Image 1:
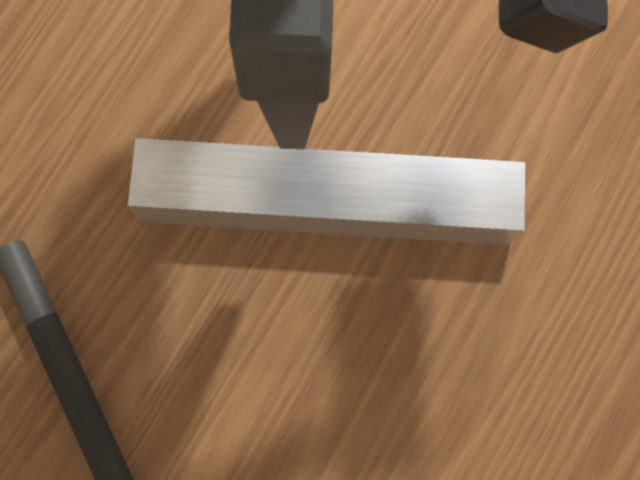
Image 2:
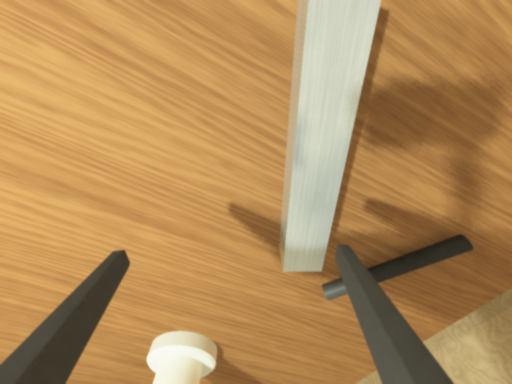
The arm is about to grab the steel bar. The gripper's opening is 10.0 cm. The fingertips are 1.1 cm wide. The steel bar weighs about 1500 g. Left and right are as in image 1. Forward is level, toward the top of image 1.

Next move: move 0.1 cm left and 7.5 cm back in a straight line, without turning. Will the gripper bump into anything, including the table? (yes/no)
no
